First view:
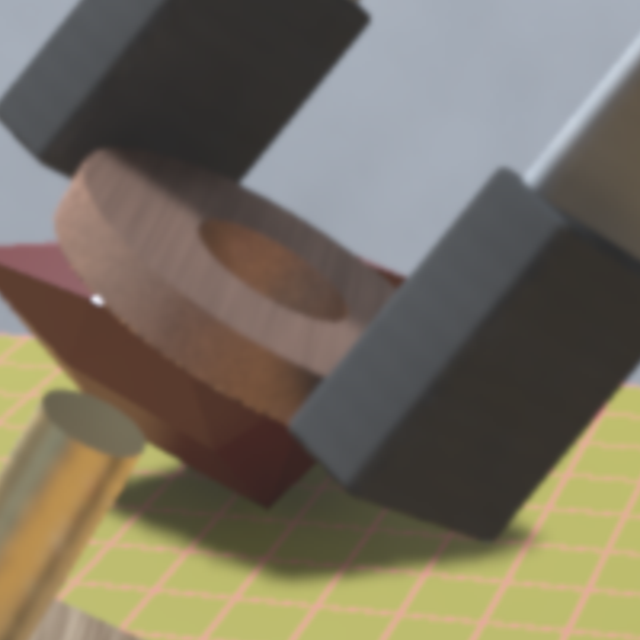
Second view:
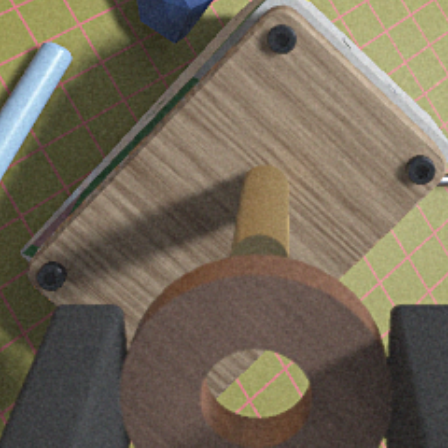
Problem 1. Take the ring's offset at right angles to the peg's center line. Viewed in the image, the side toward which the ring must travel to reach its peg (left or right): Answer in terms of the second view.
Left

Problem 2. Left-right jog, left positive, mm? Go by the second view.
0.9 mm

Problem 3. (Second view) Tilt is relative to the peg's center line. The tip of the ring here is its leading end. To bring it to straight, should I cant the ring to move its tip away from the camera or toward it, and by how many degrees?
Tip away from the camera, 3°

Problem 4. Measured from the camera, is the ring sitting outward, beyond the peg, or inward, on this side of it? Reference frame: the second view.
Outward

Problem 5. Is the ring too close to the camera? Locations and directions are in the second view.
No.

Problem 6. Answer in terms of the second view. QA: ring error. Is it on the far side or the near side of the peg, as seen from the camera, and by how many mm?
Far side, 9.9 mm
